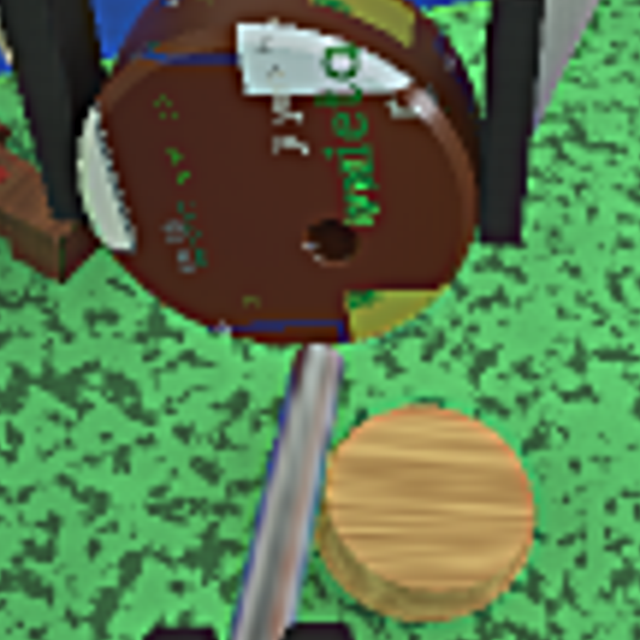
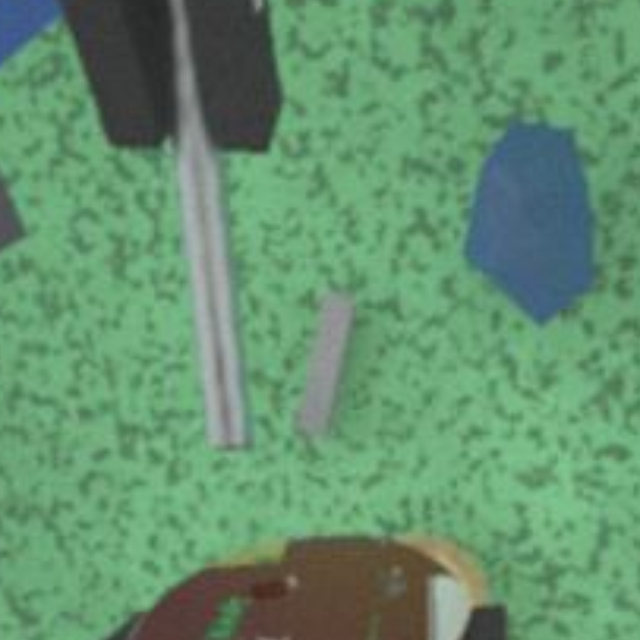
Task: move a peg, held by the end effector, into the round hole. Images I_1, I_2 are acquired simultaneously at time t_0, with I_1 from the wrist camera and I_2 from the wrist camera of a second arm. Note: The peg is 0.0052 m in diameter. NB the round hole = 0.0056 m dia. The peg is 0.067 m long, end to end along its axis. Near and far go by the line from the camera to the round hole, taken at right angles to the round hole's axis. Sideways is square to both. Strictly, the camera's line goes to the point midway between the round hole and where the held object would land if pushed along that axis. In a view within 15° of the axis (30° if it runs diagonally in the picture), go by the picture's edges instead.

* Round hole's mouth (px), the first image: (332, 242)
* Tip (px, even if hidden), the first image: (320, 358)
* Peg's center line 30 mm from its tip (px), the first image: (265, 616)
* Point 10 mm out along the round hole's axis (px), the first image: (321, 300)
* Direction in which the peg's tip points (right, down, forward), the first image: [0.01, -0.68, 0.73]
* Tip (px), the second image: (233, 446)
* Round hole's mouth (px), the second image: (271, 588)
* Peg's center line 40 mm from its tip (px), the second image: (190, 79)
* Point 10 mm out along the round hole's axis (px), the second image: (261, 521)
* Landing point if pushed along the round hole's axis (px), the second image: (256, 596)
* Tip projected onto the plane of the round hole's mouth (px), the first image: (344, 227)
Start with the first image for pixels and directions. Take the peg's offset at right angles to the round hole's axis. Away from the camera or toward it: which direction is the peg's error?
Toward the camera.
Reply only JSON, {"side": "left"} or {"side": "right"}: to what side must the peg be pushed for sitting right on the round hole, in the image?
{"side": "left"}
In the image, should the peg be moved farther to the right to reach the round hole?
No
